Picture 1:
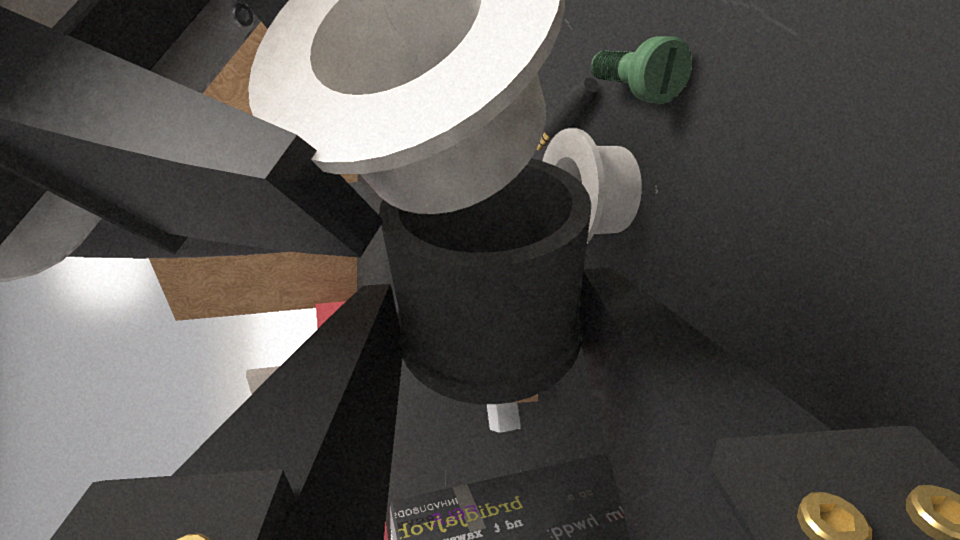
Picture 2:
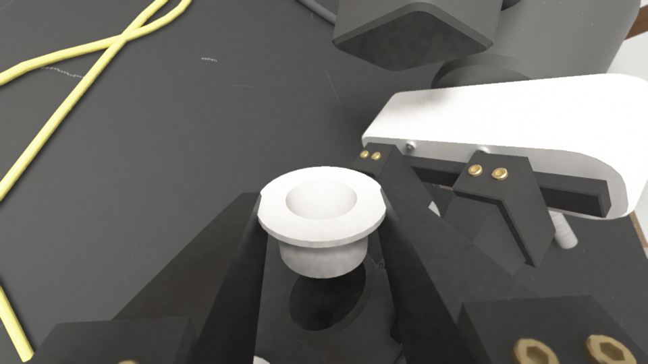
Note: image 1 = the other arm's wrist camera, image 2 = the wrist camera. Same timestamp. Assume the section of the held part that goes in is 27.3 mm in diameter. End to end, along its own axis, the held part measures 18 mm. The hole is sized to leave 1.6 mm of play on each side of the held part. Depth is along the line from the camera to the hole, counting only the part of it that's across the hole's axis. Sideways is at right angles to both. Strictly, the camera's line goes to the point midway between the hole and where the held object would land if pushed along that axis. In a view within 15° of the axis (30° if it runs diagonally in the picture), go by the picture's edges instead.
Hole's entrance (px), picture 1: (484, 200)
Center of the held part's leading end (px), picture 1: (450, 130)
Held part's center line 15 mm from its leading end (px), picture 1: (403, 42)
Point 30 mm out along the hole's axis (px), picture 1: (476, 8)
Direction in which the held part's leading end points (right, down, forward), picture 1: [0.30, 0.41, 0.86]
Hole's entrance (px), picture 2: (325, 286)
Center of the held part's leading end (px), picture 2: (323, 244)
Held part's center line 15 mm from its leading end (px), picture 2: (321, 205)
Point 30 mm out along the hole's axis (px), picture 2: (274, 230)
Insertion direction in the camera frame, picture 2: [0.52, 0.72, 0.47]
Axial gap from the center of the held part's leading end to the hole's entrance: 16.4 mm
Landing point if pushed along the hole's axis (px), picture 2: (348, 274)
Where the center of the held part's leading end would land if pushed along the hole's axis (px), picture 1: (458, 226)

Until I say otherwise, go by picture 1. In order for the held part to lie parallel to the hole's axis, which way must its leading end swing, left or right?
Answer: Left

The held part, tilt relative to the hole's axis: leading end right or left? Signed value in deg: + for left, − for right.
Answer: -16

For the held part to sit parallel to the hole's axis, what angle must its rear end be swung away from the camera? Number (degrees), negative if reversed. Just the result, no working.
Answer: 25

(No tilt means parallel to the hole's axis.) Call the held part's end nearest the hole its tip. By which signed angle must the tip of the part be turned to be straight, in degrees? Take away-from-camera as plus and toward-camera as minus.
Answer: -25°

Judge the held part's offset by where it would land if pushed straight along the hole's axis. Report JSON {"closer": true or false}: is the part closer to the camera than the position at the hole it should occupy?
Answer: {"closer": true}

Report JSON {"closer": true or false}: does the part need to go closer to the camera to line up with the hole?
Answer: {"closer": false}

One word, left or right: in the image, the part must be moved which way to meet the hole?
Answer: right

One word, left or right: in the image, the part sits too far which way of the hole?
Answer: left
